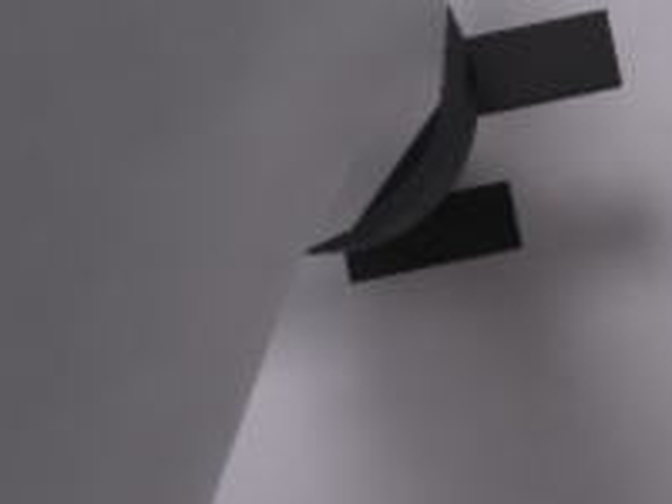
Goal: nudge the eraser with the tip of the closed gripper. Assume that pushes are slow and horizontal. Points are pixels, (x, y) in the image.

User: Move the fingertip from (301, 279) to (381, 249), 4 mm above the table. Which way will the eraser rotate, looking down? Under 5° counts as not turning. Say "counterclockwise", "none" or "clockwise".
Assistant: none
